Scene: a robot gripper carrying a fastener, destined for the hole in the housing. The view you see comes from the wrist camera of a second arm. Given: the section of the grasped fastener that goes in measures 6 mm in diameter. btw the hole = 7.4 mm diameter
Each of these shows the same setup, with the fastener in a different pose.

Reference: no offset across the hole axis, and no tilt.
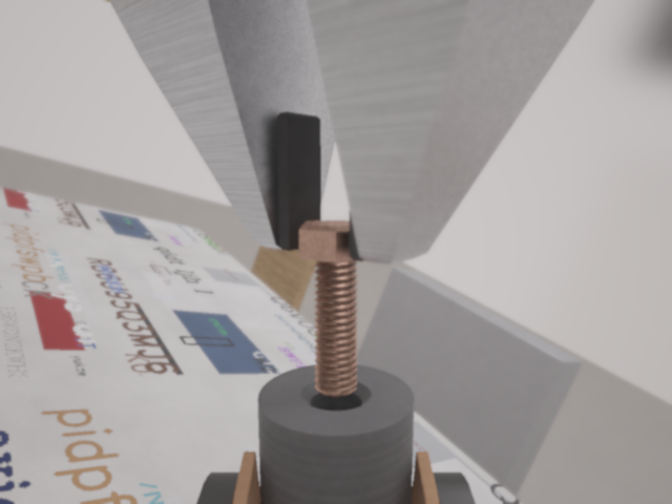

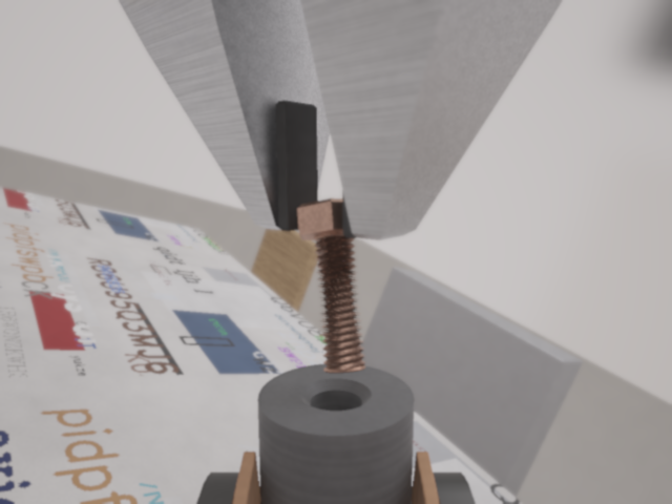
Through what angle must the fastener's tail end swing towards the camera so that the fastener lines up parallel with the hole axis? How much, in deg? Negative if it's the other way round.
15

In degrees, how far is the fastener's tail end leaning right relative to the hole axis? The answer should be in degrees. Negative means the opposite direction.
-5

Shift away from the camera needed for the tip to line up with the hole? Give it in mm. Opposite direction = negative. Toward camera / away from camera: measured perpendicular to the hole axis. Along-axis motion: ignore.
1

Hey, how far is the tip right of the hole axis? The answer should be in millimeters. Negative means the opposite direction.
1

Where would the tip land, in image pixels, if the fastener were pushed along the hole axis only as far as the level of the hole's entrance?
(344, 395)

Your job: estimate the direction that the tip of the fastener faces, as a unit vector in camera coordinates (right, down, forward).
[0.08, 0.99, -0.11]

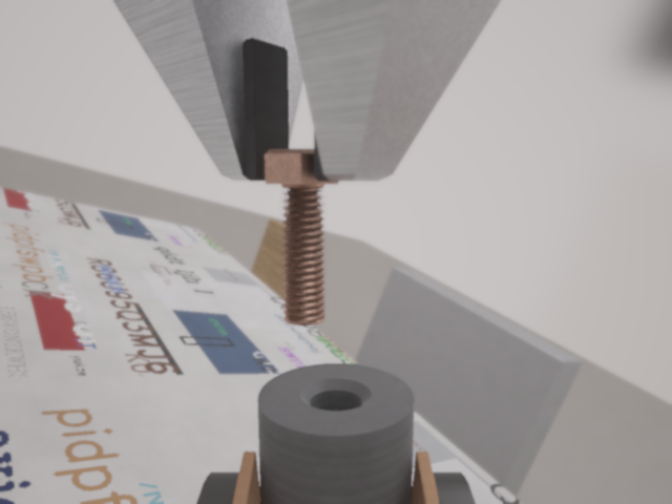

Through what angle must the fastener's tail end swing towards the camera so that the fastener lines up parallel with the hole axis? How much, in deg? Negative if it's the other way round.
0

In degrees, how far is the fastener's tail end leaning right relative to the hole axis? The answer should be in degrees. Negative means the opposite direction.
0

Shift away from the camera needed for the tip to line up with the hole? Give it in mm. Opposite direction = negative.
-2

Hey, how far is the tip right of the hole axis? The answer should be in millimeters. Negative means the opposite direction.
-4

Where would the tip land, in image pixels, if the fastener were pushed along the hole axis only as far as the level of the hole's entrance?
(305, 388)

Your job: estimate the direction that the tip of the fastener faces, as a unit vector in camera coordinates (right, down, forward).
[0.00, 0.99, 0.16]
